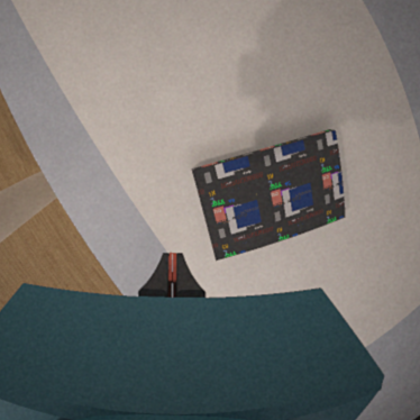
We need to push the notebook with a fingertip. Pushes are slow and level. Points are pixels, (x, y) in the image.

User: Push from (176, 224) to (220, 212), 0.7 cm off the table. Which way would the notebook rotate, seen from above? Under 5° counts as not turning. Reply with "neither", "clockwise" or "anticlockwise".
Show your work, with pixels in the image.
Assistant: In the image, it goes mostly right.
The center of mass is at (276, 195).
The push's line passes through the center of mass.
Pushing right, through the center of mass, slides it with almost no turn.
Answer: neither
